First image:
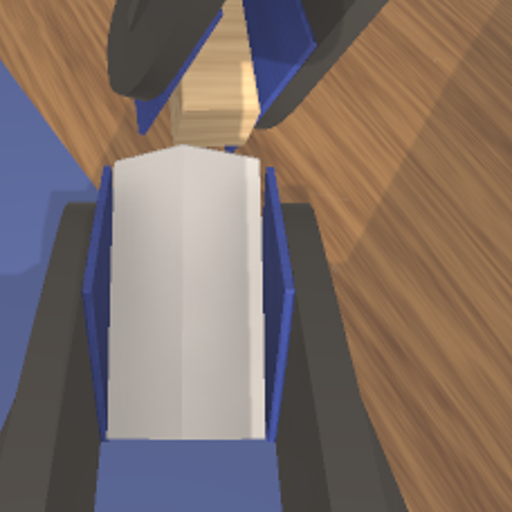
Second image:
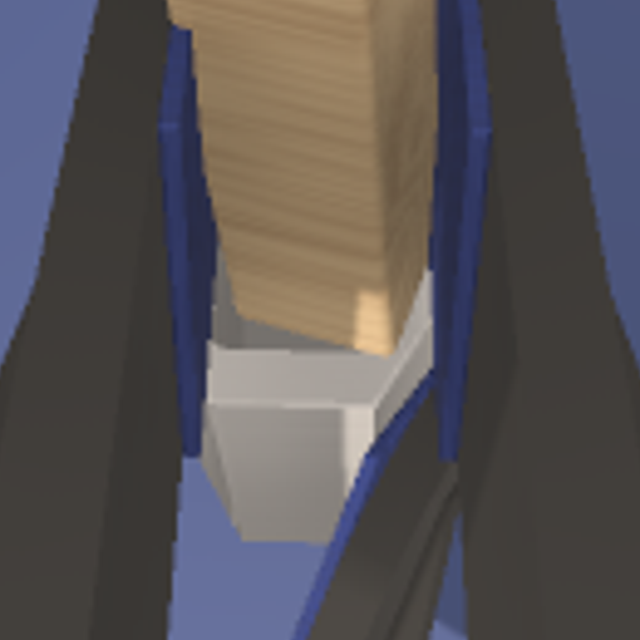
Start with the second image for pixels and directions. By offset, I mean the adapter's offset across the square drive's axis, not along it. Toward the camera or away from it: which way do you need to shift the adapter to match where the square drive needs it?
Toward

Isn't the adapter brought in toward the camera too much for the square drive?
No

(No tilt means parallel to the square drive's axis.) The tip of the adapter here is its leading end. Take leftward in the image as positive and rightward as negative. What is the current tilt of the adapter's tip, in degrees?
-2°

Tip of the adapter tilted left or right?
Right

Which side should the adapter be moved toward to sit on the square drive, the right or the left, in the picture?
right

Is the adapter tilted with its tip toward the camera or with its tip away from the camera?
It's tilted 7° with its tip toward the camera.

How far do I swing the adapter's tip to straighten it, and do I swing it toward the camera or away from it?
7°, away from the camera
